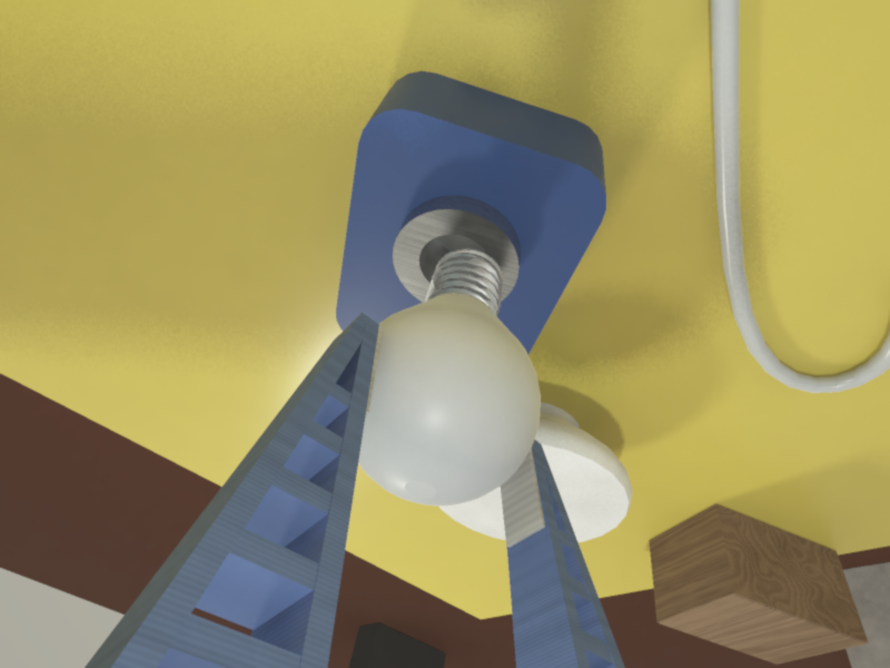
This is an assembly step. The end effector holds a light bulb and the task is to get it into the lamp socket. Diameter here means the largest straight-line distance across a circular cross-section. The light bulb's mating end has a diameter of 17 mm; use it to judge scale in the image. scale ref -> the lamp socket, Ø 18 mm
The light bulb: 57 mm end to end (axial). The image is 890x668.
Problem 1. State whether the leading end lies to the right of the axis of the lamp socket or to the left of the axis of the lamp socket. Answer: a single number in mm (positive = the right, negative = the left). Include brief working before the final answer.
Leading end at (469, 276), lamp socket at (454, 265)
Gap along the axis ≈ 3.8 mm
Pushed straight in, it lands at (471, 266)
Its miss has a component of 16.3 px to the right
Scale that way ≈ 4.07 px/mm
Offset = 16.3 / 4.07 = 4.0 mm
Answer: 4.0
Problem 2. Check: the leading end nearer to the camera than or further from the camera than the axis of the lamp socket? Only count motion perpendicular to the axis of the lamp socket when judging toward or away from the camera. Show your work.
Leading end at (469, 276), lamp socket at (454, 265)
Gap along the axis ≈ 3.8 mm
Pushed straight in, it lands at (471, 266)
Its miss has a component of 2.9 px nearer to the camera
Scale that way ≈ 3.25 px/mm
Offset = 2.9 / 3.25 = 0.9 mm
Answer: Nearer
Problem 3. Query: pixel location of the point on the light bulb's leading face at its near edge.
(475, 250)
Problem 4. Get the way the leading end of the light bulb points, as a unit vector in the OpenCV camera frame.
[0.17, -0.69, 0.70]
